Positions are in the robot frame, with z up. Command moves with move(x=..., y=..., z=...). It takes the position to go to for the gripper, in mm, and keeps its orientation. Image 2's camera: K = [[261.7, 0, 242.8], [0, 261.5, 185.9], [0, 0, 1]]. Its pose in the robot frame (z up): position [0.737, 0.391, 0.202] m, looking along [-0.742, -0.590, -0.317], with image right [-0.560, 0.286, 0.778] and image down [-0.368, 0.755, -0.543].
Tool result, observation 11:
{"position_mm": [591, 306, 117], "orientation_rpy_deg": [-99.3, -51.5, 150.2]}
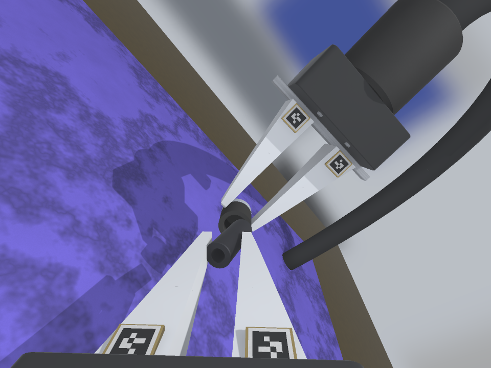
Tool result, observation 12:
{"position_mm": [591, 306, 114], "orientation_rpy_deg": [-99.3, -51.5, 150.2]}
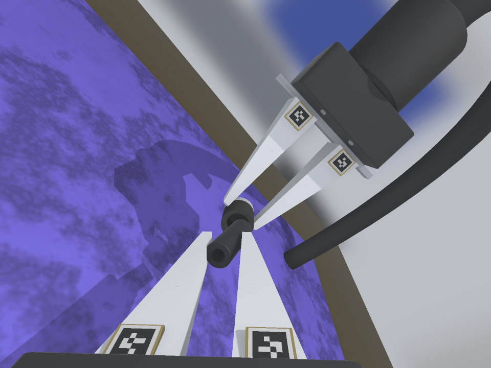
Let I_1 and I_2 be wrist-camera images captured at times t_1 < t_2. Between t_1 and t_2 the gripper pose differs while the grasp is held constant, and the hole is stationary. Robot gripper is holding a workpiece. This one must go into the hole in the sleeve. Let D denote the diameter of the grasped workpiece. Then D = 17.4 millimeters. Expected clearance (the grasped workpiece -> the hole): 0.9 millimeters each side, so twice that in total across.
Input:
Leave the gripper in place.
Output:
move(x=591, y=306, z=114)
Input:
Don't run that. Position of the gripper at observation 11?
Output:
[591, 306, 117]
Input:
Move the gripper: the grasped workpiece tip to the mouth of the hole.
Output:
move(x=584, y=296, z=108)
